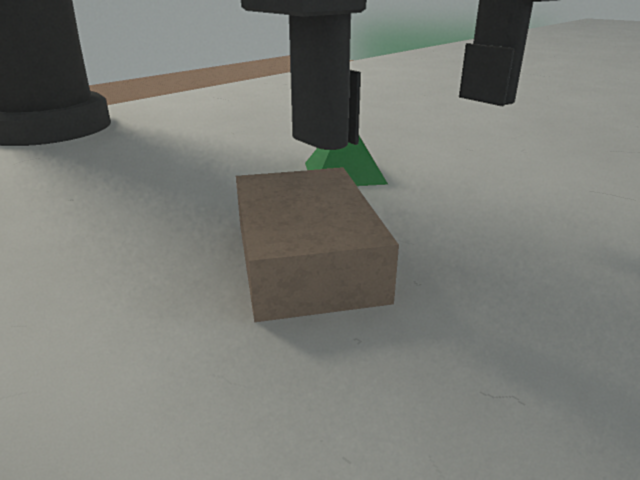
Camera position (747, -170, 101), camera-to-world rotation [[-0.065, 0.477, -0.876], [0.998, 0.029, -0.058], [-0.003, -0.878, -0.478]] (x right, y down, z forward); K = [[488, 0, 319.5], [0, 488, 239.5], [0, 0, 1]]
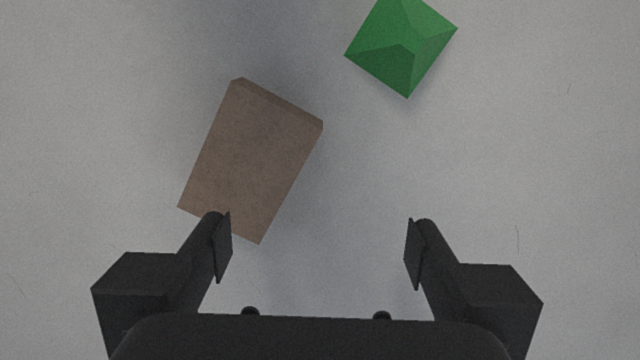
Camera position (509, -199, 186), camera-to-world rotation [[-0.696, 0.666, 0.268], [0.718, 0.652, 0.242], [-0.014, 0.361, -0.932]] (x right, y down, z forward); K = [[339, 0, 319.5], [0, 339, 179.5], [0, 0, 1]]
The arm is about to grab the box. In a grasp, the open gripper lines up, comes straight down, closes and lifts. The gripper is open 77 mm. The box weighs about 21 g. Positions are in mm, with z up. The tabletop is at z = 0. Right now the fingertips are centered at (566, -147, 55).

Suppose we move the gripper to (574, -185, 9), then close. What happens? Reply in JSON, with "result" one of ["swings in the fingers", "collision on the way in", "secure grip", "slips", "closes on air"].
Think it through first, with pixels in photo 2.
Open fingertips: (189, 157) and (330, 162)
Their height above the table: 9 mm
Way in: clear.
The fingers overlap it by 15 mm from their tips.
Width at the pads: 62 mm
Once gripped, the pads press on it about 10° from head-on.
Weight: about 21 g
Center of mass: (250, 163), 1 mm horizontally from the middle of where it's gripped
The pads can hold that.
Answer: {"result": "secure grip"}

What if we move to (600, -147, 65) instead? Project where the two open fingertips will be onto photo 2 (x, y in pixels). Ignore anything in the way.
(177, 292) and (351, 298)

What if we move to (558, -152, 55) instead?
(232, 214) and (410, 220)
